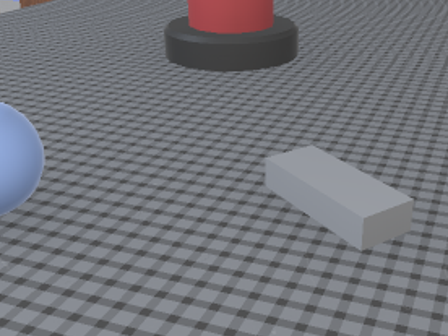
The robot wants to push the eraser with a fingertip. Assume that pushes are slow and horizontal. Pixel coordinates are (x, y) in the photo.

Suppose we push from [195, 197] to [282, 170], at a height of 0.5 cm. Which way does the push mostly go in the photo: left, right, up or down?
right

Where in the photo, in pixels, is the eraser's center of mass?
[334, 192]

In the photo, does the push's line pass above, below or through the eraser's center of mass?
Above it

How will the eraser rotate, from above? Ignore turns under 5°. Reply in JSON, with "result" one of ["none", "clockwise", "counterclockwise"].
{"result": "clockwise"}
